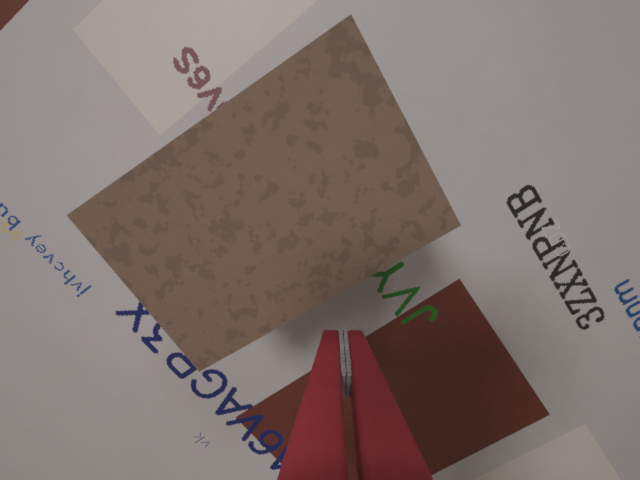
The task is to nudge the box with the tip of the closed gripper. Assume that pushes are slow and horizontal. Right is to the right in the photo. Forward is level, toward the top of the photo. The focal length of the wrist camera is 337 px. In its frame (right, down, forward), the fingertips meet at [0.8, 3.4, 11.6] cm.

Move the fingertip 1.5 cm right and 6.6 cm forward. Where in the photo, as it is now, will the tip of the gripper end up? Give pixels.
[400, 137]

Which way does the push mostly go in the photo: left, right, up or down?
up

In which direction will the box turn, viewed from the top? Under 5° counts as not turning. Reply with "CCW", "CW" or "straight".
CCW
